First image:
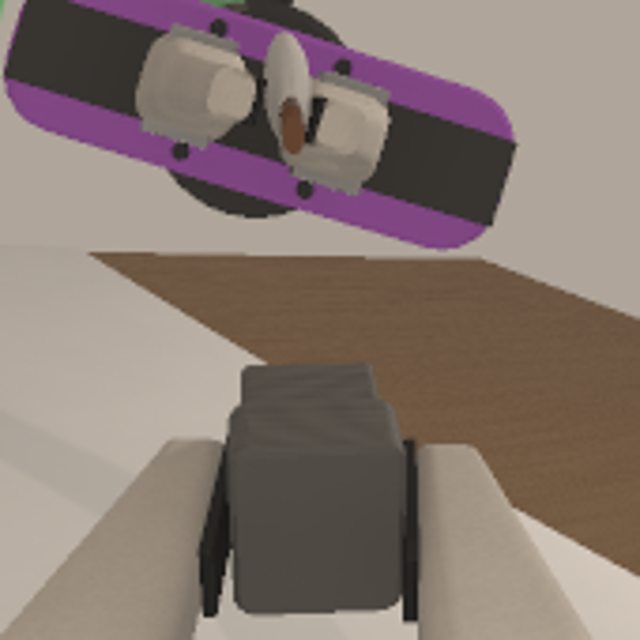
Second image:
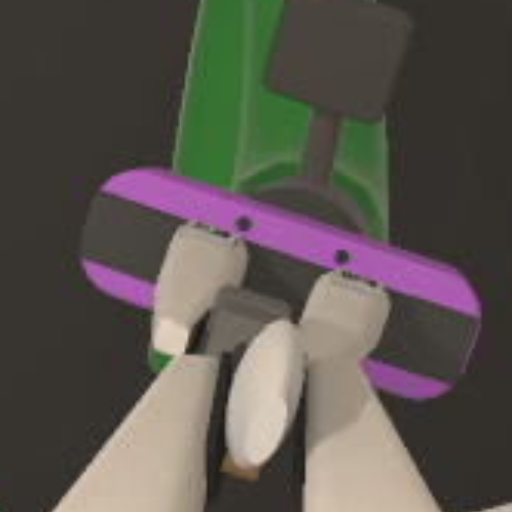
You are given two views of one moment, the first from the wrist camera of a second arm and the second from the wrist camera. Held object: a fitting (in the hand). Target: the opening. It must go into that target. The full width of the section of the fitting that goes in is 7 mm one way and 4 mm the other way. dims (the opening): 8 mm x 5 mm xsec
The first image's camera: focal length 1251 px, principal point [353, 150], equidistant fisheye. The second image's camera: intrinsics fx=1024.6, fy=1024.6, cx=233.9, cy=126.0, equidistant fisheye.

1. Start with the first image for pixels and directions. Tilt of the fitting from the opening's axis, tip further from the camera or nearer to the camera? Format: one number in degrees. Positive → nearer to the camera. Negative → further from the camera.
-3
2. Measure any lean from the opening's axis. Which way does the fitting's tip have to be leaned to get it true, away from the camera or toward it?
Toward
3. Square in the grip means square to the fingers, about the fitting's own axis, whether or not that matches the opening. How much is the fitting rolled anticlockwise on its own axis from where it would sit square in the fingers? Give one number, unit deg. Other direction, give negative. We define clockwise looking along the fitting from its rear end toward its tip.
-20
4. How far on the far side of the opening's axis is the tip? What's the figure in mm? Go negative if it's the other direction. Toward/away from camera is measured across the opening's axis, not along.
-21
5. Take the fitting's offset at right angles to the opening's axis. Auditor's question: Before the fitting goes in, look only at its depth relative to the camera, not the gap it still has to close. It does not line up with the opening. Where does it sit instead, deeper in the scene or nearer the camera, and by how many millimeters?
Nearer the camera, 21 mm
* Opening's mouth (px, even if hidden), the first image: [307, 430]
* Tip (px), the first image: [293, 135]
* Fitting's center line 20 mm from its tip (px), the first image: [289, 101]
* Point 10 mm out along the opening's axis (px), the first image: [303, 394]
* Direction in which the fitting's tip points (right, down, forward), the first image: [0.09, 0.32, -0.94]
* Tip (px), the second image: [262, 345]
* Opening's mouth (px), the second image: [240, 358]
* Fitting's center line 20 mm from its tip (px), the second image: [263, 375]
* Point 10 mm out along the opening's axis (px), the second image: [239, 371]
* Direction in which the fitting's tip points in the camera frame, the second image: [0.02, -0.01, 1.00]
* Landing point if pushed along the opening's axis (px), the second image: [265, 273]
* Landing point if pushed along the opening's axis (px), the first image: [313, 276]
